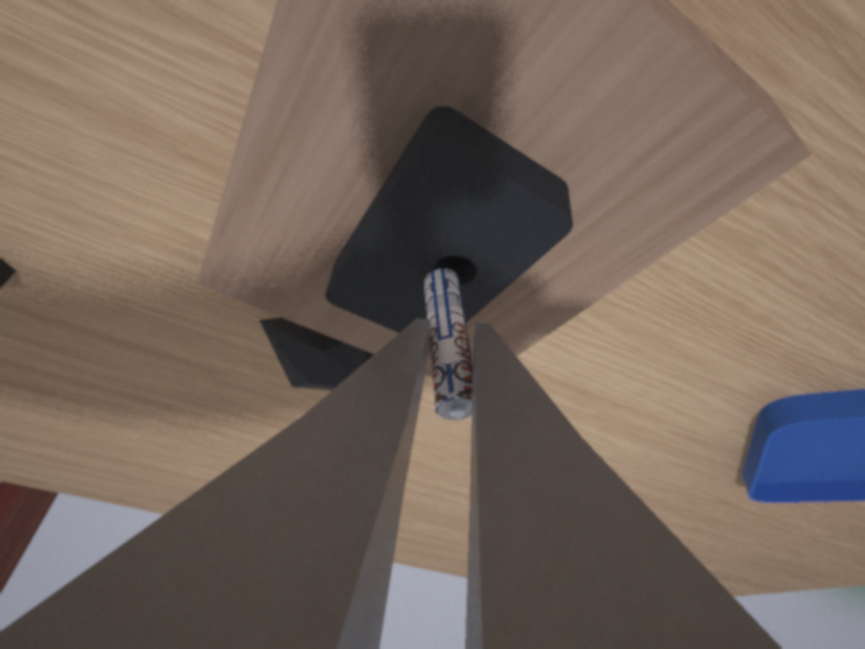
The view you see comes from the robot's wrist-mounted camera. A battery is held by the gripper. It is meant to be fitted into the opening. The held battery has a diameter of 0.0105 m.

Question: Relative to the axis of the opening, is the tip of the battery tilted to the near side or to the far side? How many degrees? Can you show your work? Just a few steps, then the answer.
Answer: If it were straight, the battery would be seen about 47° from end-on
It's seen about 44° from end-on
Its tail end leans 47 - 44 = 3° to the near side, so its tip points to the far side
=> far side, 3°
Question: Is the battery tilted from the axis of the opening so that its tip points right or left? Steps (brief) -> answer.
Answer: Tip at (441, 281)
30 mm back along its center line: (451, 362)
If it were straight, that would be at (432, 366)
The difference has a component of 19.0 px right
At about 3.88 px/mm, that's 19.0 / 3.88 = 4.9 mm
Its tail end leans asin(4.9 / 30) = 9° that way, so its tip points left
=> left
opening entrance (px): (455, 271)
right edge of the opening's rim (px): (476, 273)
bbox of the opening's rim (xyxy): [434, 256, 476, 285]
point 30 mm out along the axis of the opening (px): (448, 353)
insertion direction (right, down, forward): [0.09, -0.79, 0.61]
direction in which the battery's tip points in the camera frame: [-0.07, -0.75, 0.66]
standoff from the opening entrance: 4.6 mm
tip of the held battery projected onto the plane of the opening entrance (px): (442, 270)
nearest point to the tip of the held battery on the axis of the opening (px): (454, 282)
